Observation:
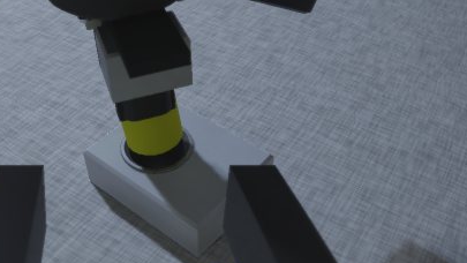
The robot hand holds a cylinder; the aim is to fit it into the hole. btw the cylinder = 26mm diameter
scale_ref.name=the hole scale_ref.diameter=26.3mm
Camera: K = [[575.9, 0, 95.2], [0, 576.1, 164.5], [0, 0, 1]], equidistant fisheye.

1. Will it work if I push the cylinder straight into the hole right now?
No. Swing the cylinder's tail end 6 degrees right and 3 degrees toward the camera, pivoting on its tip. Shift the cylinder 0.9 mm toward the camera. Then guide it straight in.
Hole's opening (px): [156, 144]
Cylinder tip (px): [155, 138]
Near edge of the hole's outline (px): [158, 165]
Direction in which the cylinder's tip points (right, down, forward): [0.25, 0.71, 0.66]
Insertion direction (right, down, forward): [0.15, 0.68, 0.71]
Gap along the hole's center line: 3.1 mm
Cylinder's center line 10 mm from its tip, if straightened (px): [153, 122]
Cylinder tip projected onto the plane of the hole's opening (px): [155, 143]
